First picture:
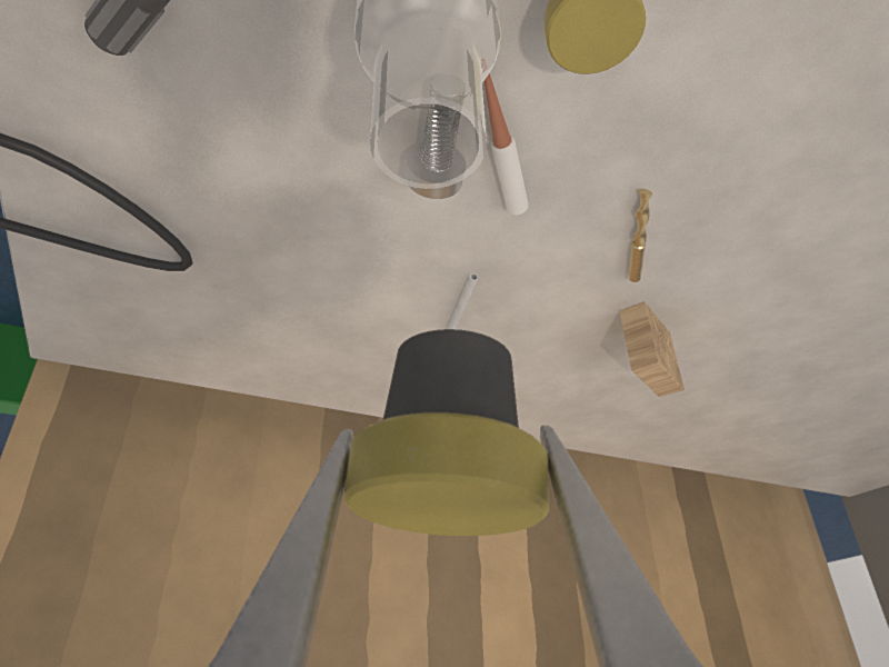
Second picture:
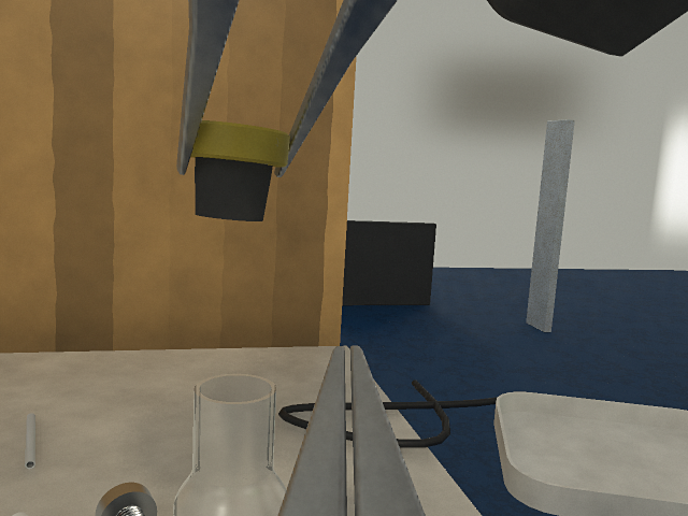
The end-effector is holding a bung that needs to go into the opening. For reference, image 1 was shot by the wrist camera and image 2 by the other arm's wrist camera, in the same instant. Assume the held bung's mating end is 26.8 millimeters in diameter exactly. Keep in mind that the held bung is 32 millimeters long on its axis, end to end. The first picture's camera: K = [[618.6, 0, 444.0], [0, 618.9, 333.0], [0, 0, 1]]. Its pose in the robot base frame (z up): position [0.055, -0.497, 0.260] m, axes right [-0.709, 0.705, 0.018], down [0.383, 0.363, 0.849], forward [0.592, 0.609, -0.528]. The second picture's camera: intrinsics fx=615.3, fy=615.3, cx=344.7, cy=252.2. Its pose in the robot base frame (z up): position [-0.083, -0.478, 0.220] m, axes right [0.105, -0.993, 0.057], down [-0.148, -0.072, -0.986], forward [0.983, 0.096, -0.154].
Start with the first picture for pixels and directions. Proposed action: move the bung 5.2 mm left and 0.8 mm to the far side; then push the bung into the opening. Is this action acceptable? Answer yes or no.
No. Swing the bung's tail end 4° right, pivoting on its leading end. Then make that move, and push it straight in.
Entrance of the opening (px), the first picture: (428, 146)
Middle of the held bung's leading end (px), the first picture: (454, 359)
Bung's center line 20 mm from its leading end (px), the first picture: (449, 450)
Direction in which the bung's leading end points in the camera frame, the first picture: [0.06, -0.85, 0.52]
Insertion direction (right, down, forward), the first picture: [-0.02, -0.85, 0.53]
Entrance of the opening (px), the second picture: (235, 388)
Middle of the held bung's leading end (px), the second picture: (229, 217)
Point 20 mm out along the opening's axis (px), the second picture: (237, 337)
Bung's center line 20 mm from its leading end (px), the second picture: (234, 161)
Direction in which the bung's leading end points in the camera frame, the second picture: [-0.11, 0.99, 0.10]
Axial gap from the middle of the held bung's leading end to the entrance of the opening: 65.6 mm
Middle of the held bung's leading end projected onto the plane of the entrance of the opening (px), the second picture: (224, 391)
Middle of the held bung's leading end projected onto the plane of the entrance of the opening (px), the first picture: (447, 144)
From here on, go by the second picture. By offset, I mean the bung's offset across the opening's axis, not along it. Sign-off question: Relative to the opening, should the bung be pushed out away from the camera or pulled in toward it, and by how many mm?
Out away from the camera, 3.2 mm
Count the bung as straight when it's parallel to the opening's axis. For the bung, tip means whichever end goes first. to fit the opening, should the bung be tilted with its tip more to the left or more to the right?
right
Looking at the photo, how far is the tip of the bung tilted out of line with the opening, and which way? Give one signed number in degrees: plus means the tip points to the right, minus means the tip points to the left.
-3°
